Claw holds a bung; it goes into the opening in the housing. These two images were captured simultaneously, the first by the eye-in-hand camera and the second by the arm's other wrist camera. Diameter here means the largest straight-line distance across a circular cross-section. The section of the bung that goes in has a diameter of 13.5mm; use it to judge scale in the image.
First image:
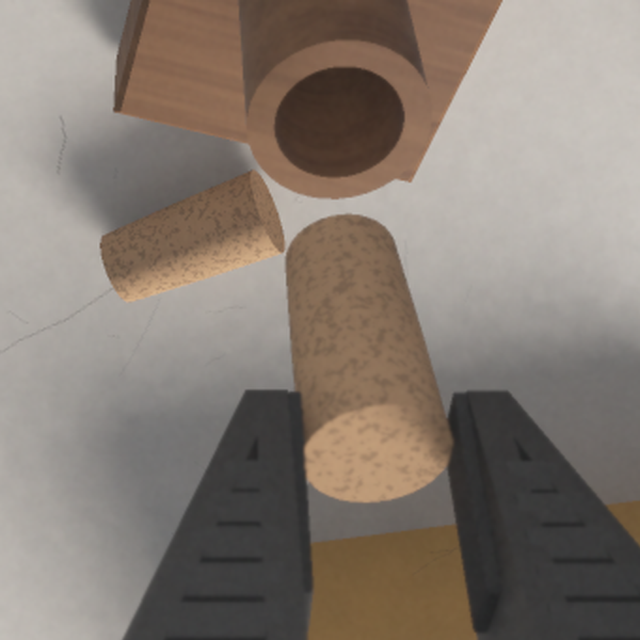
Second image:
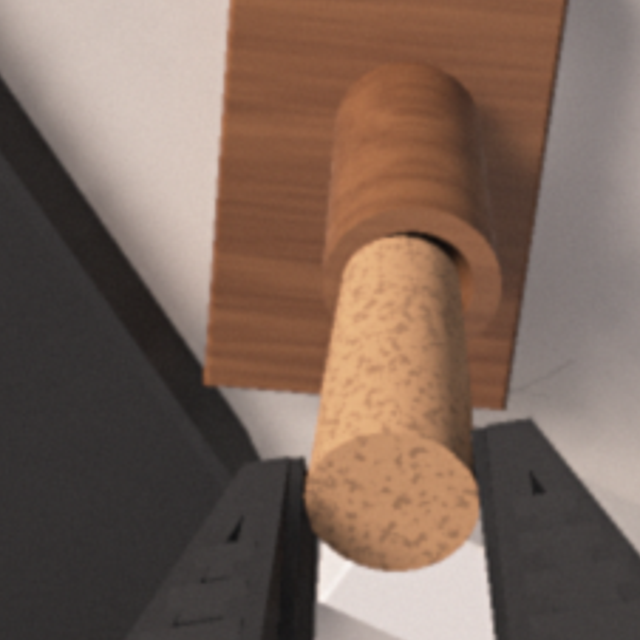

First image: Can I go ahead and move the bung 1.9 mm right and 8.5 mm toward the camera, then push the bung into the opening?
Yes. It's already straight, so go ahead.
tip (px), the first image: [340, 258]
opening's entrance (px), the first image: [339, 124]
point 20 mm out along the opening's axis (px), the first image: [356, 243]
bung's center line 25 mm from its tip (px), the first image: [372, 431]
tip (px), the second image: [401, 288]
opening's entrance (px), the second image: [411, 285]
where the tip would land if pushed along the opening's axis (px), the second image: [400, 220]
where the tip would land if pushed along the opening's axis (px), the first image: [331, 188]
